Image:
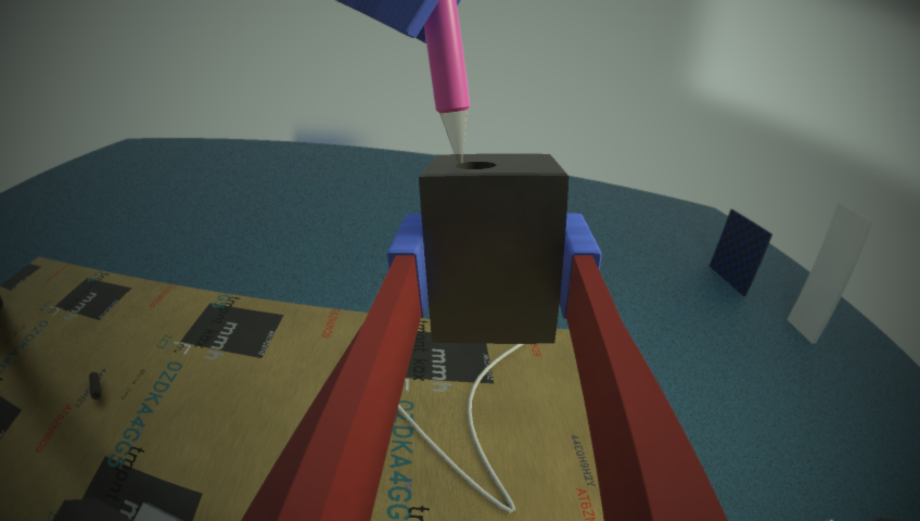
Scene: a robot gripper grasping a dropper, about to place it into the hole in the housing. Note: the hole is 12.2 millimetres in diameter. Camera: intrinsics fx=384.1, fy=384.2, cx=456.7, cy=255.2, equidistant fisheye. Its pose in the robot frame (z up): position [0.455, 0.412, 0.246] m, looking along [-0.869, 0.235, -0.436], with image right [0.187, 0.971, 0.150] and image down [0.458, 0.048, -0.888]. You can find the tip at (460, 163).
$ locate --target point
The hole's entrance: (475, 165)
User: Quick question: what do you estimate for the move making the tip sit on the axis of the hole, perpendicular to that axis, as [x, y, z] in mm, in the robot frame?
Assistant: [-1.5, 4.9, 0.8]
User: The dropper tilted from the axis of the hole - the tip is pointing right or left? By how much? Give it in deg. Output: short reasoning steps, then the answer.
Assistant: Tip at (460, 163)
30 mm back along its center line: (446, 59)
If it were straight, that would be at (456, 58)
The difference has a component of 9.7 px left
At about 3.64 px/mm, that's 9.7 / 3.64 = 2.7 mm
Its rear end leans asin(2.7 / 30) = 5° that way, so its tip points right
Answer: right, 5 deg
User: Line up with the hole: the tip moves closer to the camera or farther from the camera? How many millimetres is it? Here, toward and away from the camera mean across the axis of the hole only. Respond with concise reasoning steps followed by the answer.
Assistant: Tip at (460, 163), hole at (475, 165)
Gap along the axis ≈ 1.3 mm
Pushed straight in, it lands at (460, 167)
Its miss has a component of 1.6 px closer to the camera
Scale that way ≈ 0.66 px/mm
Offset = 1.6 / 0.66 = 2.4 mm
Answer: farther, 2.4 mm
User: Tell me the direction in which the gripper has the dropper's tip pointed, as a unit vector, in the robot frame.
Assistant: [0.09, 0.26, -0.96]
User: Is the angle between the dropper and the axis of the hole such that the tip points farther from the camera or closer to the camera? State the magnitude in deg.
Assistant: closer, 1 deg
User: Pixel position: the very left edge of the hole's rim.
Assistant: (455, 165)
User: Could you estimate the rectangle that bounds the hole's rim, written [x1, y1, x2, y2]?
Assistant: [455, 161, 496, 169]
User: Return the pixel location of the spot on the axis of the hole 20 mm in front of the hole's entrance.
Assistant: (473, 97)
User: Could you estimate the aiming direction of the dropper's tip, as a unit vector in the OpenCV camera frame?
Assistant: [0.13, 0.91, 0.40]
